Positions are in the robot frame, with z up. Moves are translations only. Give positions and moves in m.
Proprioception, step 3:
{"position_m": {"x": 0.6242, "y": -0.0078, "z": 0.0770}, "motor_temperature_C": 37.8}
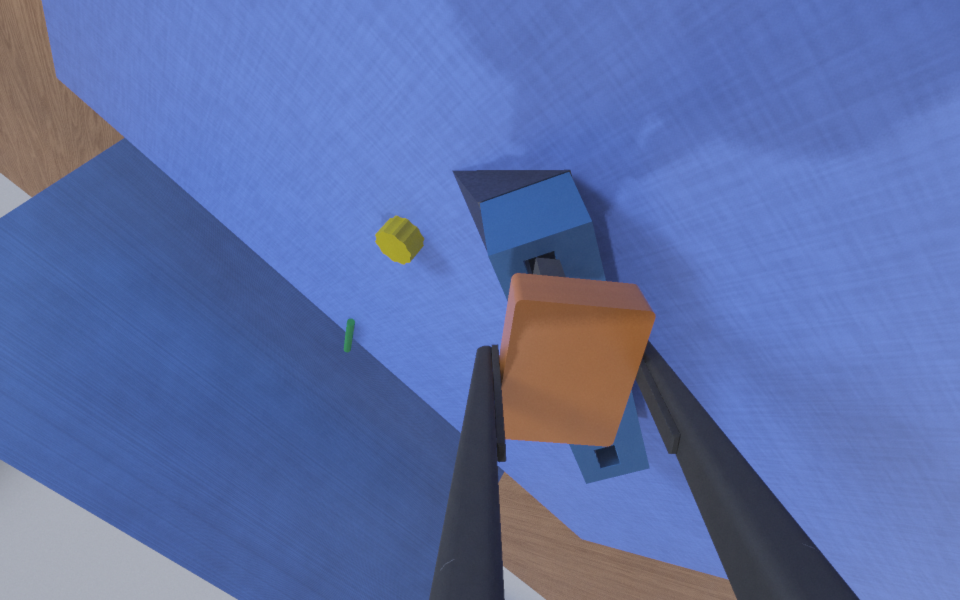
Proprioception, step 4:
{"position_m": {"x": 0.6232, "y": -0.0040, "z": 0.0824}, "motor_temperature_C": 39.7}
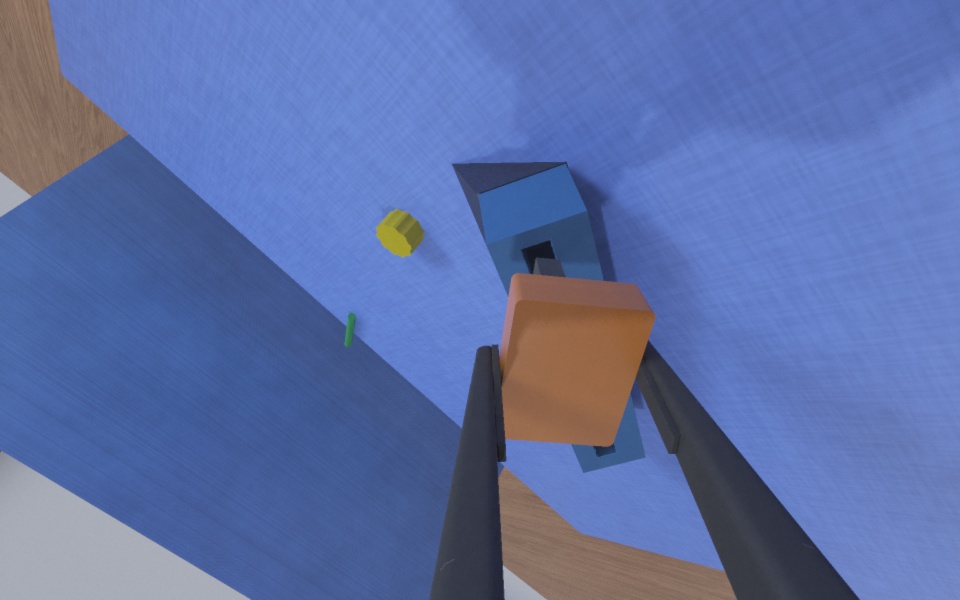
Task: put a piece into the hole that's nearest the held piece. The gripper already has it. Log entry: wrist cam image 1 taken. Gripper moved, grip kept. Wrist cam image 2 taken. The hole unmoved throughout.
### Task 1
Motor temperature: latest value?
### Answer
39.7 C
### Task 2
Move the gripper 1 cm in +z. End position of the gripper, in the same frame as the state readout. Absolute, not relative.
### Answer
{"x": 0.6232, "y": -0.0040, "z": 0.0924}
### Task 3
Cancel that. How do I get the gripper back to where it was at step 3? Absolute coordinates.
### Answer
{"x": 0.6242, "y": -0.0078, "z": 0.0770}
